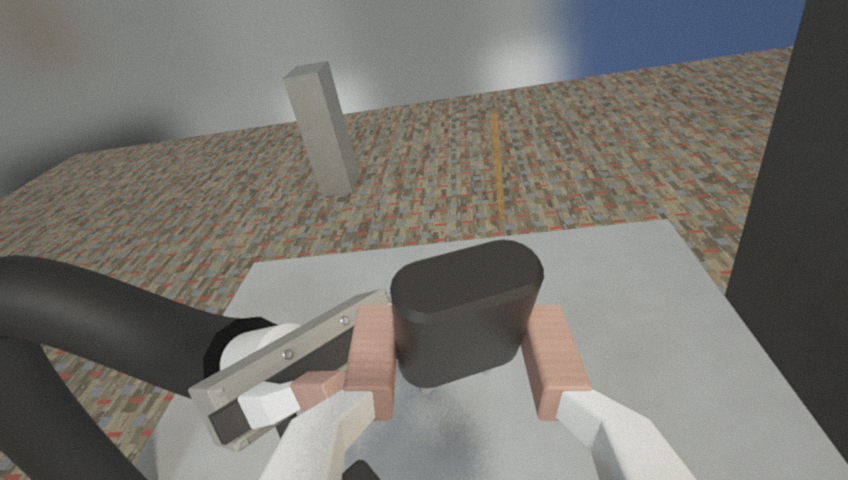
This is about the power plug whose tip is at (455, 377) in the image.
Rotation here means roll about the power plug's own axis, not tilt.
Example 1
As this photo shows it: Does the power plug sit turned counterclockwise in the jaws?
Yes
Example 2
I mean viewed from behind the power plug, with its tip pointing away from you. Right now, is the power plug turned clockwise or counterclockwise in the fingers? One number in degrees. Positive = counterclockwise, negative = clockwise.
18.4
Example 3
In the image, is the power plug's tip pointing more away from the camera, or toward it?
Away
